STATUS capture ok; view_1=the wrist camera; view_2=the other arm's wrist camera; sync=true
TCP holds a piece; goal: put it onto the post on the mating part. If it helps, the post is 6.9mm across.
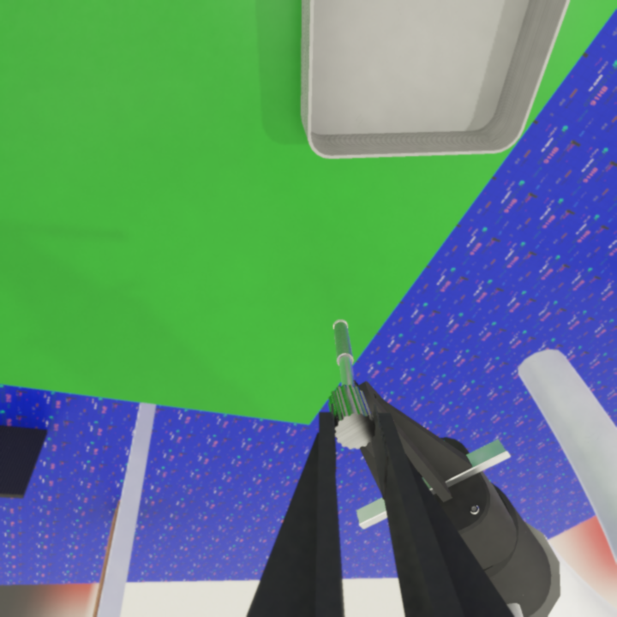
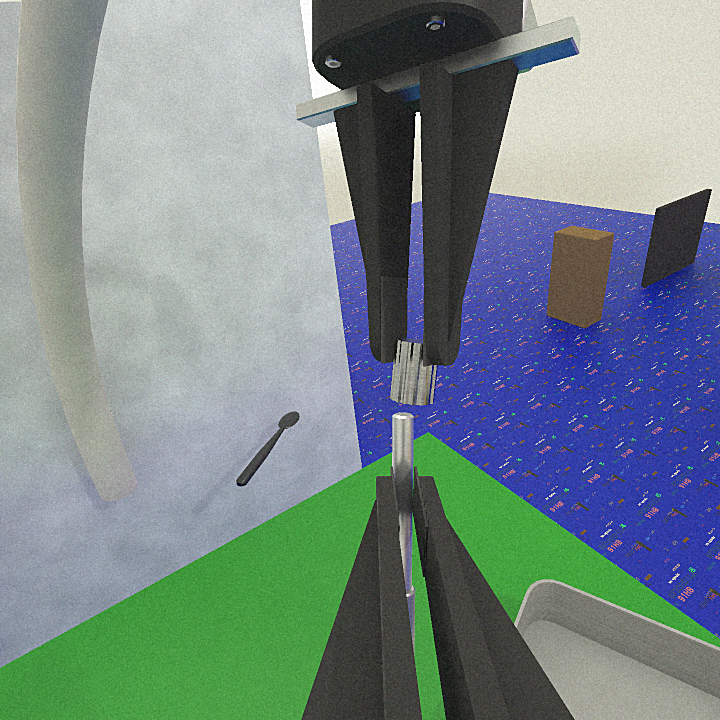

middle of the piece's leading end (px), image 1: x=346, y=400
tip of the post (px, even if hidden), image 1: x=353, y=424
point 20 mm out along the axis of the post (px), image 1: x=358, y=455
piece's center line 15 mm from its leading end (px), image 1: x=352, y=422
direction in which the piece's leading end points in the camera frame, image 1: [-0.07, -0.33, 0.94]
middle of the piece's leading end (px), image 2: x=411, y=399
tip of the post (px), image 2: x=403, y=414
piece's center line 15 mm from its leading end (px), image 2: x=416, y=357
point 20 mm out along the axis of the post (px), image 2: x=403, y=352
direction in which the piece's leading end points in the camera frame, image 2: [-0.08, 0.99, 0.15]
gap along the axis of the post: 2.3 mm
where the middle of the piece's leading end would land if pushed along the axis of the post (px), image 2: x=411, y=406
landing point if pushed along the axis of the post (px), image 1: x=346, y=397
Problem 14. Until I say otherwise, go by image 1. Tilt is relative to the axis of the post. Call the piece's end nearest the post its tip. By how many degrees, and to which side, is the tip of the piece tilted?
5° to the left
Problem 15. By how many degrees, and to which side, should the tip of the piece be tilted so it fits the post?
5° to the right
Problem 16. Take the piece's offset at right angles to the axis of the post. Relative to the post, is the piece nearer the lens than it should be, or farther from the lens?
Nearer
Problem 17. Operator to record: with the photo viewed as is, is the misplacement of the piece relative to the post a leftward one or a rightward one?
Leftward
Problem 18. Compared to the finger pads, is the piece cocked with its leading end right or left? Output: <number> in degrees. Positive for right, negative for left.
-6
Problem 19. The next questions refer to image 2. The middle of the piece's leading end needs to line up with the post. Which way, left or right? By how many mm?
left, 2.9 mm
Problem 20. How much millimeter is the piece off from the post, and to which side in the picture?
2.9 mm to the right
